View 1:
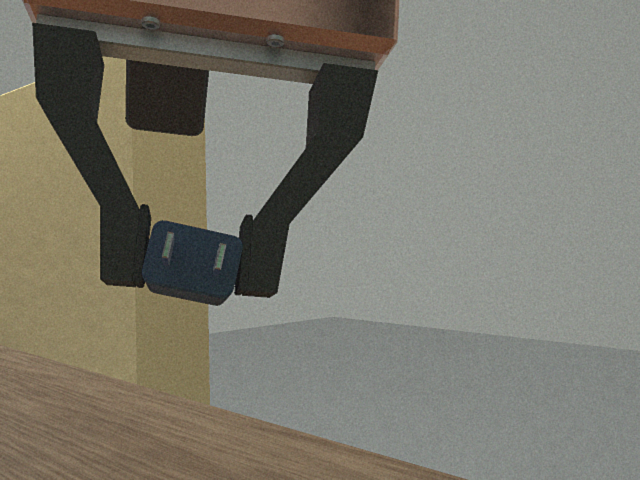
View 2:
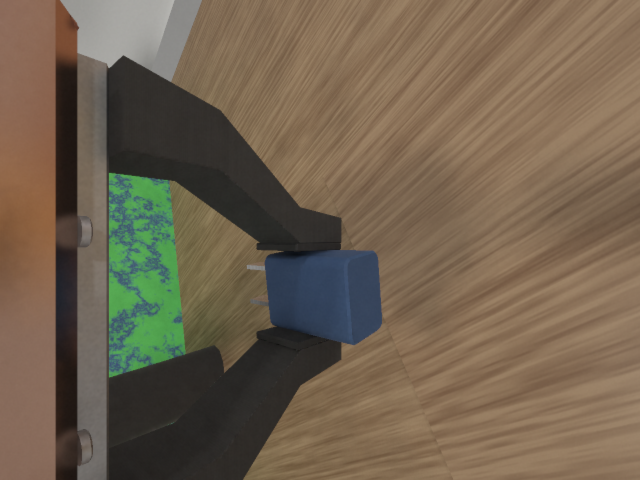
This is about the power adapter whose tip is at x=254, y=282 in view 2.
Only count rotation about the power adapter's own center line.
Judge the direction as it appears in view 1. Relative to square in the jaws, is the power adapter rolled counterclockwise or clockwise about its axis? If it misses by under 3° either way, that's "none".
clockwise
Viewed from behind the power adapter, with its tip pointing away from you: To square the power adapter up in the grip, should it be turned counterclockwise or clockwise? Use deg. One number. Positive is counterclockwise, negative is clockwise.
-7
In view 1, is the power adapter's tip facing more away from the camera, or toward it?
toward
